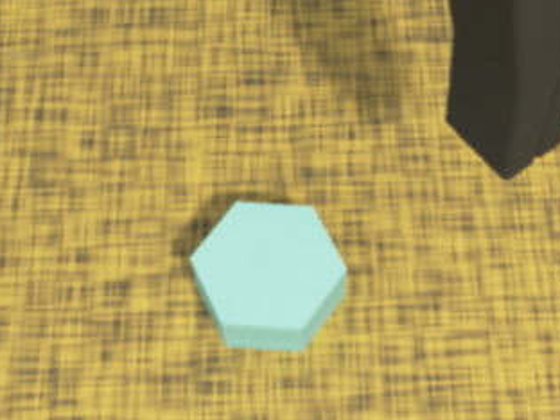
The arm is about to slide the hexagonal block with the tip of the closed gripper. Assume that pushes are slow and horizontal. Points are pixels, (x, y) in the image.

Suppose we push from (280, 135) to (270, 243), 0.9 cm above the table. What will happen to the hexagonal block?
It slides along with almost no turn.
